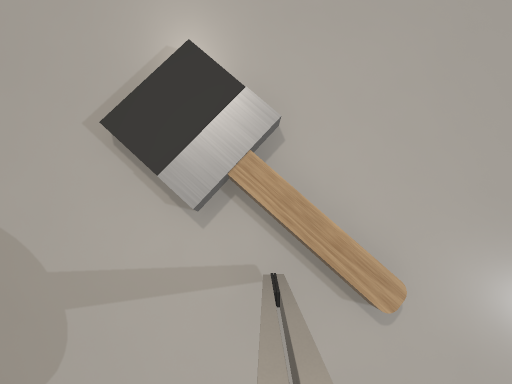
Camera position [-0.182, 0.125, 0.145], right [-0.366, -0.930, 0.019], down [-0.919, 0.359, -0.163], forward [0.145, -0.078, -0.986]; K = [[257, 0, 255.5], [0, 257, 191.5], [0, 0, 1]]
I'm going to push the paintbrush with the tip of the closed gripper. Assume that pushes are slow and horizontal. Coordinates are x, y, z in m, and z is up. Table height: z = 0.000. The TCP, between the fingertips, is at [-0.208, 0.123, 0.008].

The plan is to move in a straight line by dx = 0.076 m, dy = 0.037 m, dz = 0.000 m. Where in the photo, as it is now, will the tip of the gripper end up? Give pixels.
[157, 171]

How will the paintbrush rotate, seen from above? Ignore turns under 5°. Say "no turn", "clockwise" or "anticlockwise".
clockwise

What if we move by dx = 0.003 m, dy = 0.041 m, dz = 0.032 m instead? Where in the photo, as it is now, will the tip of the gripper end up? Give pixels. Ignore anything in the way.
[176, 328]

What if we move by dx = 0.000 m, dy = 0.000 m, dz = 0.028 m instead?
[278, 292]
